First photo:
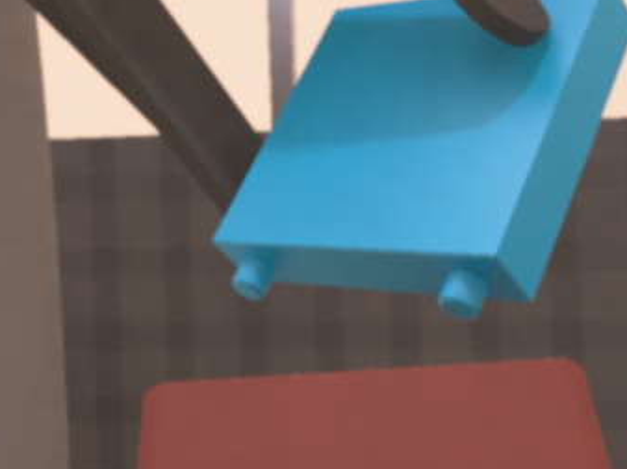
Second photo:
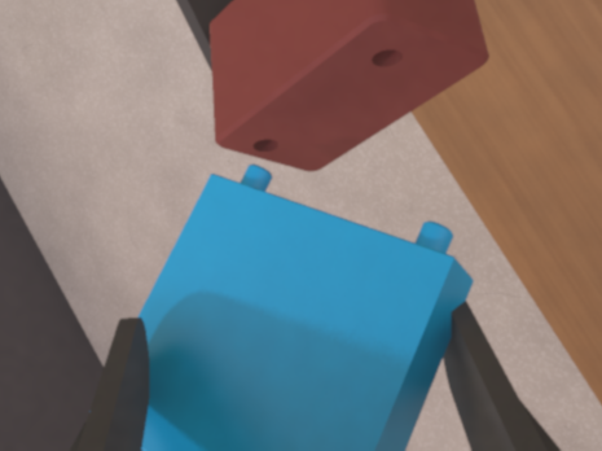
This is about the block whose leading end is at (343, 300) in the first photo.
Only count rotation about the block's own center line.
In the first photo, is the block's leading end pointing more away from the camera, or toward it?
Toward

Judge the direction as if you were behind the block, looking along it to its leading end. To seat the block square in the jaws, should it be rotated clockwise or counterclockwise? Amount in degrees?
28° clockwise
